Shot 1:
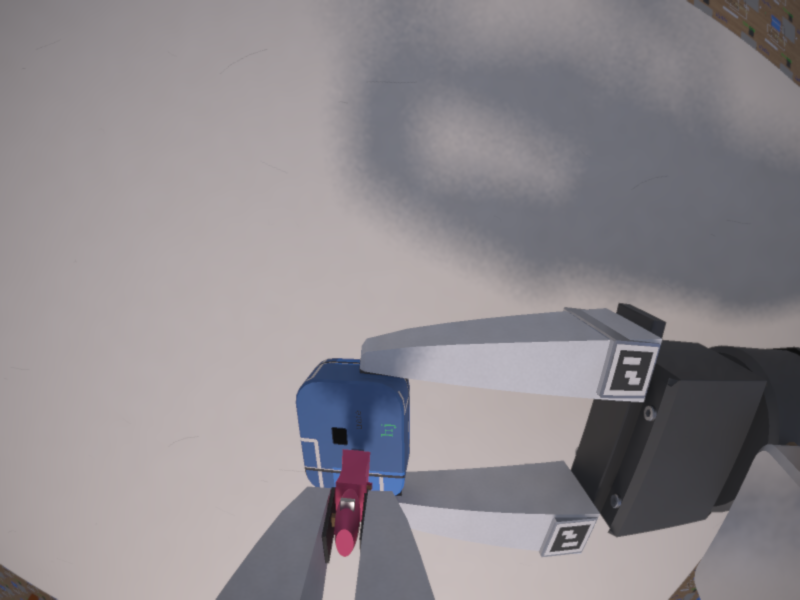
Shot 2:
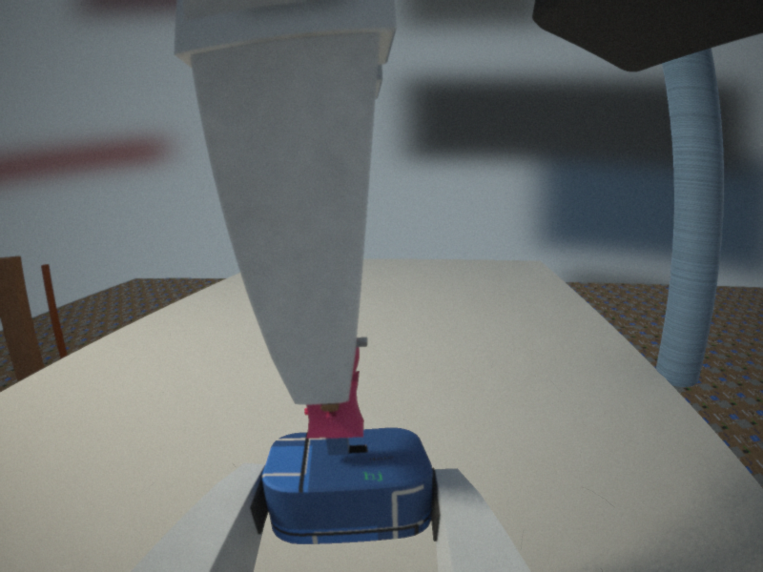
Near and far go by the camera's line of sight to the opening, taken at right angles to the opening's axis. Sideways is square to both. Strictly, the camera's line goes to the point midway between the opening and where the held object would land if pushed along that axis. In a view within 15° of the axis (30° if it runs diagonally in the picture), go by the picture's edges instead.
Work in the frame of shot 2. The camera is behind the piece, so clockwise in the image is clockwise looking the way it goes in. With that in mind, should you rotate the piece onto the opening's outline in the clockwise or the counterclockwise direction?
Rotate it in the counterclockwise direction.
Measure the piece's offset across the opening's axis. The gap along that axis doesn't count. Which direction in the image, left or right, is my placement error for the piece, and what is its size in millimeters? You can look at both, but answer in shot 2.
Left, 4 mm
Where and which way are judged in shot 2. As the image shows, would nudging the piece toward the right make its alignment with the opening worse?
No
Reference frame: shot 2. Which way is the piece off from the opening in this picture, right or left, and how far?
Left, 4 mm
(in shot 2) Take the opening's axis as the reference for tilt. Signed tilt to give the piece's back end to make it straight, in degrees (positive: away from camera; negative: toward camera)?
+7°
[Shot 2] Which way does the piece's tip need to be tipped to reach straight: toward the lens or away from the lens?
Toward the lens, by 7°.
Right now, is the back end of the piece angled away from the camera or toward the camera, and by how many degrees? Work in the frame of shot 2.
Toward the camera, 7 degrees
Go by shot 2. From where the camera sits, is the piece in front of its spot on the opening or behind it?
in front
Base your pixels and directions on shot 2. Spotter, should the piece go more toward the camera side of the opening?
No
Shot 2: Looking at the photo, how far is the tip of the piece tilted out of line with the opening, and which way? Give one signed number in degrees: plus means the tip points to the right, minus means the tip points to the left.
2°
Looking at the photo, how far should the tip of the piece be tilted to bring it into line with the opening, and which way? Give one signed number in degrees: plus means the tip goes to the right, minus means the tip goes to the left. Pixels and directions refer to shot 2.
-2°
